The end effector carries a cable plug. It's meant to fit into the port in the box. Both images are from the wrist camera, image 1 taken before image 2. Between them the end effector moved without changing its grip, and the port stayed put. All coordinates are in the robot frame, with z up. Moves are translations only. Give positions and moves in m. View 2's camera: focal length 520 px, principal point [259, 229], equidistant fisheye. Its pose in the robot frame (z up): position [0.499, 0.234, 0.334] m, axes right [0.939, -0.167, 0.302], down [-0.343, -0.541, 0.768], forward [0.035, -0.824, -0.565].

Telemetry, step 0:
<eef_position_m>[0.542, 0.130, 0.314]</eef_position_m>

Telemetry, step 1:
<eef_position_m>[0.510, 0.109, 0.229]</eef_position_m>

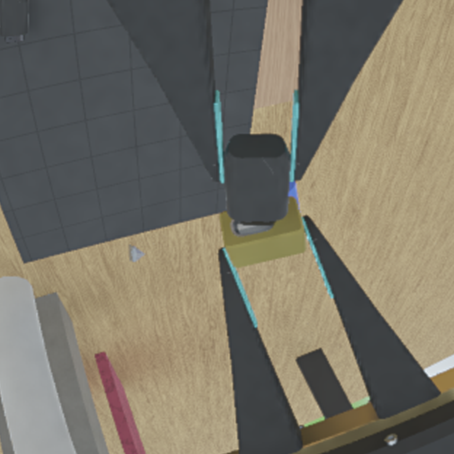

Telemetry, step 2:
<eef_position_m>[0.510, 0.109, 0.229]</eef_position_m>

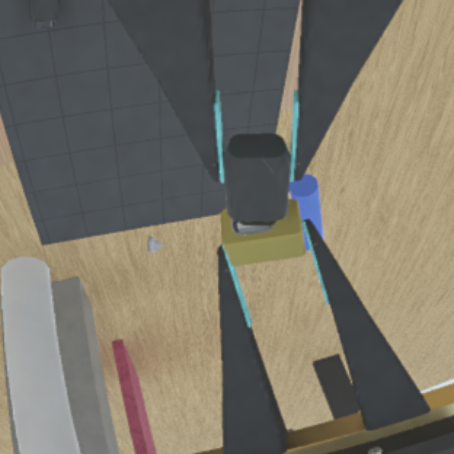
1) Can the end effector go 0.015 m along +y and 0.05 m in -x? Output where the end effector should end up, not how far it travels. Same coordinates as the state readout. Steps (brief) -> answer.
Now at [0.510, 0.109, 0.229]
Move by [-0.050, 0.015, 0.000]
x: 0.510 - 0.050 = 0.460
y: 0.109 + 0.015 = 0.124
z: 0.229 + 0.000 = 0.229
Answer: [0.460, 0.124, 0.229]
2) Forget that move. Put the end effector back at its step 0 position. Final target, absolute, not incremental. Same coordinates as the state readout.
[0.542, 0.130, 0.314]
